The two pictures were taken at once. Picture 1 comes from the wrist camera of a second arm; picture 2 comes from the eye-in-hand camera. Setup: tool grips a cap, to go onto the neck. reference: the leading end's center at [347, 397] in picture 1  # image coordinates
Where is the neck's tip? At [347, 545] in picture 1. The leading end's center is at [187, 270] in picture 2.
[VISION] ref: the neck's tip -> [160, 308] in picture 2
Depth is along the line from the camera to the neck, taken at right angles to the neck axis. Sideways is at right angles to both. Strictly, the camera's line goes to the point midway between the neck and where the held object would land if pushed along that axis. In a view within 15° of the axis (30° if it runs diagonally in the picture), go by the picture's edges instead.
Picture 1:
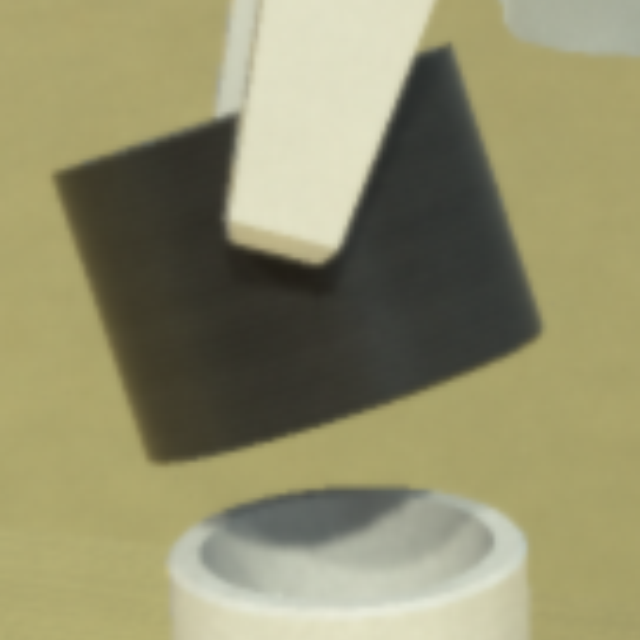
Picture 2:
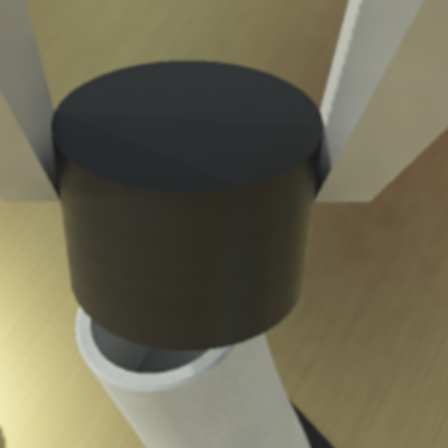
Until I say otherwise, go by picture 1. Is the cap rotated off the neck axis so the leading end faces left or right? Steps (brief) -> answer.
Leading end at [347, 397]
10 mm back along its center line: [297, 248]
If it were straight, that would be at [340, 246]
The difference has a component of 42.6 px left
At about 15.83 px/mm, that's 42.6 / 15.83 = 2.7 mm
Its top leans asin(2.7 / 10) = 16° that way, so its leading end points right
Final answer: right

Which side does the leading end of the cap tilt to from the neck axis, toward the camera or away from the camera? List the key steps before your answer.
If it were straight, the cap would be seen about 72° from end-on
It's seen about 85° from end-on
Its top leans 85 - 72 = 13° away from the camera, so its leading end points toward the camera
Final answer: toward

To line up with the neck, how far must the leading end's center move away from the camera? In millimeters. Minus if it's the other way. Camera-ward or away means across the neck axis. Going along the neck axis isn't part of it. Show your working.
Picture 1: leading end at [347, 397], neck at [347, 545]
Picture 2: leading end at [187, 270], neck at [160, 308]
Let g be the gap along the axis, d the offset away from picture 1's camera, and s the offset to the right in picture 1
s ≈ 0.4 mm
In picture 1 it looks 9.4 mm out along the axis: 0.94 g + 0.35 d = 9.4
In picture 2 it looks 4.7 mm across the axis (right is positive): 0.88 d - 0.47 s = 4.7
Solving: g = 7.9 mm, d = 5.6 mm
Final answer: -5.6
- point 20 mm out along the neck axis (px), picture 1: [332, 239]
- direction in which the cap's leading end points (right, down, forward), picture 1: [0.31, 0.95, 0.07]
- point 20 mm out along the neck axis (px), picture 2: [107, 205]
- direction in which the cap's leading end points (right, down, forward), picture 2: [0.00, 0.75, 0.66]
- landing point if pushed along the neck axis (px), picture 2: [203, 308]
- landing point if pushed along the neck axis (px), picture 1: [352, 514]
